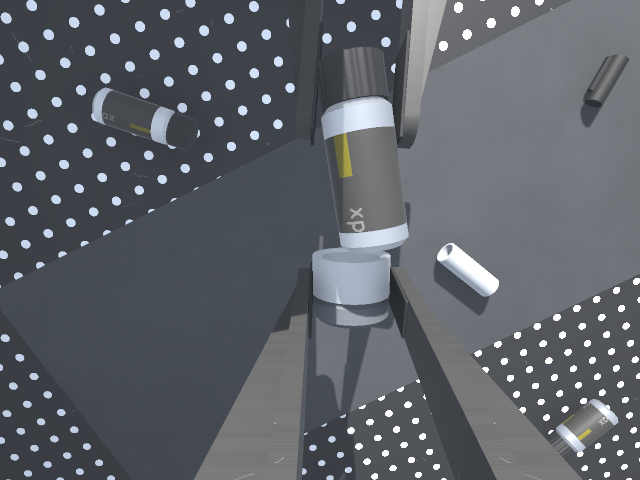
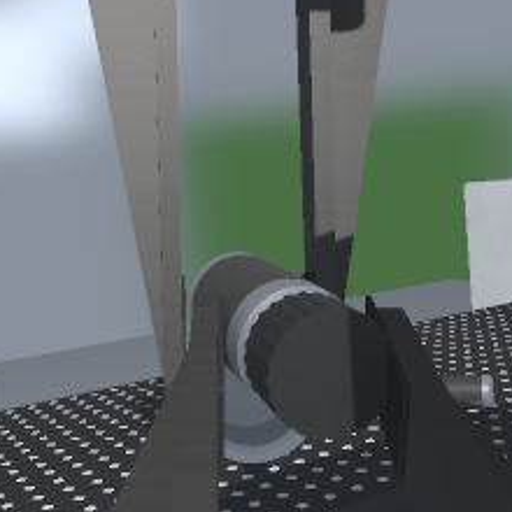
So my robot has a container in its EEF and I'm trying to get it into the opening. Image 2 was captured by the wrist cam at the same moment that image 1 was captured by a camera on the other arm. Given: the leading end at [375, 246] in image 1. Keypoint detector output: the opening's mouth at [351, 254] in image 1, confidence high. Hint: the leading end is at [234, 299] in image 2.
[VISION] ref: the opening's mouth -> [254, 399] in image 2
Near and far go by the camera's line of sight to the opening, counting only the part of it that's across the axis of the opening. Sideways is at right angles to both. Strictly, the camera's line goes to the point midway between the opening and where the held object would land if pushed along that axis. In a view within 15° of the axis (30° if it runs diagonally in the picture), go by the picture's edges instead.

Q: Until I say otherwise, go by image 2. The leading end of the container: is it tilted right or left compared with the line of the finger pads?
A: Left

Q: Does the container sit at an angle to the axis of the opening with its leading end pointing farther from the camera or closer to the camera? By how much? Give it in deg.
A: Closer, 4°

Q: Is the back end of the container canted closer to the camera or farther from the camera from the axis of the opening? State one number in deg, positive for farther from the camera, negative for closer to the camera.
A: +4

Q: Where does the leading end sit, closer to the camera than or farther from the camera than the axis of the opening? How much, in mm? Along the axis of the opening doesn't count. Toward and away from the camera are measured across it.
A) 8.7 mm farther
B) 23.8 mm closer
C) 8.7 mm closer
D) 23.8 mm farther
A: B

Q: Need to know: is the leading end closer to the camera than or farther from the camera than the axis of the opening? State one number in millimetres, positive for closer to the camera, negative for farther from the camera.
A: +23.8

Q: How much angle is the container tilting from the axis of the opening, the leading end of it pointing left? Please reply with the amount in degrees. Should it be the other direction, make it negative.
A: +8

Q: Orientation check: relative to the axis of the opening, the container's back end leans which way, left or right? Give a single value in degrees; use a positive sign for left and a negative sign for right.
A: -8
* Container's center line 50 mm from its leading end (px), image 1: [350, 75]
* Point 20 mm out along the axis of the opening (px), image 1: [351, 200]
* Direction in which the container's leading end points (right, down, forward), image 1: [0.16, 0.98, 0.15]
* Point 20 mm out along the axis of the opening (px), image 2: [267, 432]
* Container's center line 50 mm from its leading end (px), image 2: [323, 367]
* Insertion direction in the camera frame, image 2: [-0.07, -0.11, 0.99]
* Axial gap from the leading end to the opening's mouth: 7.2 mm
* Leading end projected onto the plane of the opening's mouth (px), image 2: [230, 292]
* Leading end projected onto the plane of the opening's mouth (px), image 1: [374, 269]
